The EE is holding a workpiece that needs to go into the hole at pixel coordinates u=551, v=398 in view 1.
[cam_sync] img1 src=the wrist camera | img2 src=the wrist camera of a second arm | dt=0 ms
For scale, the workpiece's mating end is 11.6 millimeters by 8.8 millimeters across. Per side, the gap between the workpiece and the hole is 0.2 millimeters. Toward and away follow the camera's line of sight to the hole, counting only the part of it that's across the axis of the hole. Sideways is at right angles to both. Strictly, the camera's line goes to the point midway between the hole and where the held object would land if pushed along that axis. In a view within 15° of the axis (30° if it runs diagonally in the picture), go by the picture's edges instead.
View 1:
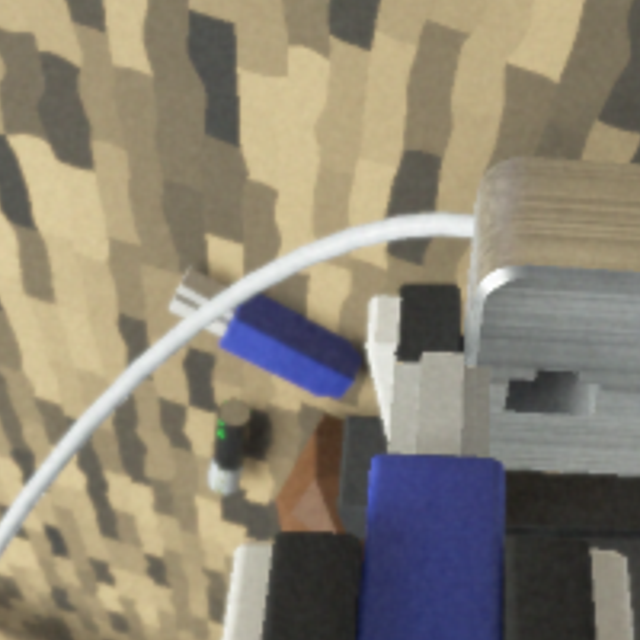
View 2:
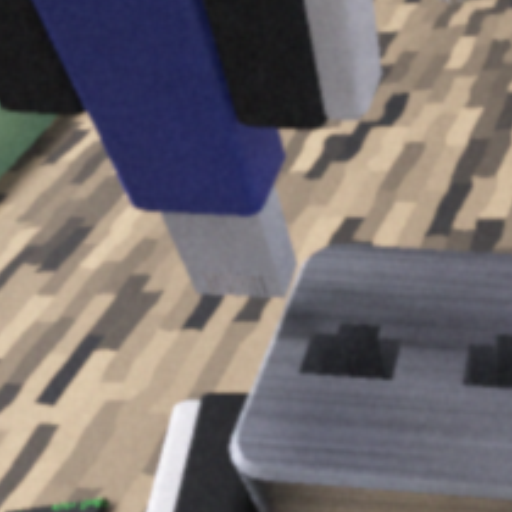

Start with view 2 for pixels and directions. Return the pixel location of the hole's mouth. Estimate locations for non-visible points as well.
(351, 356)

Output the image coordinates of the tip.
(248, 280)

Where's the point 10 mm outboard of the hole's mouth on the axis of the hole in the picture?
(337, 299)

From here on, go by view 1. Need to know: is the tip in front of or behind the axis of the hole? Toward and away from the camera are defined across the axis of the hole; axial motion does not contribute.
In front

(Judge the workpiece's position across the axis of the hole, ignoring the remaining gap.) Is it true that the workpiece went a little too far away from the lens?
No

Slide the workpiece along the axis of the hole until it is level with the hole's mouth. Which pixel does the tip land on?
(443, 352)

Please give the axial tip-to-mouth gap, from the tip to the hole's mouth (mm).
4.4 mm

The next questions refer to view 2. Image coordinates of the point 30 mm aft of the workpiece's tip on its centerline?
(166, 56)

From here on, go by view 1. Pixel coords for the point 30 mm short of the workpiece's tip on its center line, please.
(431, 600)

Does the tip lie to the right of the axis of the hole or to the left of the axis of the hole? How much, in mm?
Left, 14.1 mm

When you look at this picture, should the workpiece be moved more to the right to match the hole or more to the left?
right

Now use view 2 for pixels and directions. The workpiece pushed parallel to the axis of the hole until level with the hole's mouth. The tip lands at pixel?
(257, 304)

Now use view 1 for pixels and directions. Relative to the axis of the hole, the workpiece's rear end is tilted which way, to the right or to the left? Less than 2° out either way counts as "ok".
ok

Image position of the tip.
(442, 379)
